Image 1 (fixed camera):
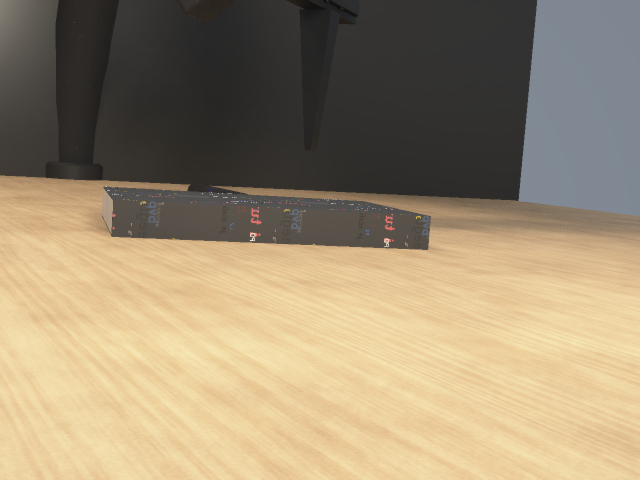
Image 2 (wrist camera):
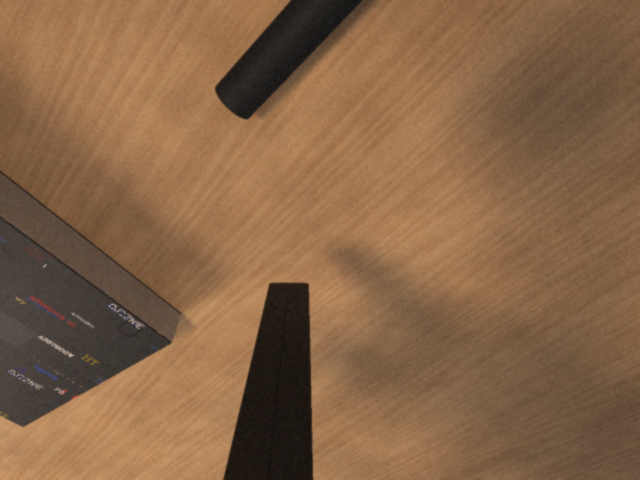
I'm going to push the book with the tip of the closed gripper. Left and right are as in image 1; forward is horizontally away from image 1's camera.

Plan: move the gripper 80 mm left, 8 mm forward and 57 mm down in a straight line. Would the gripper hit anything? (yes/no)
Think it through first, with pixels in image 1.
Path of the gripper's tip: (310, 151) to (211, 212)
Height above the table: 55 mm to -2 mm
After 67 mm, a finger hits the marker at (242, 192).
Answer: yes
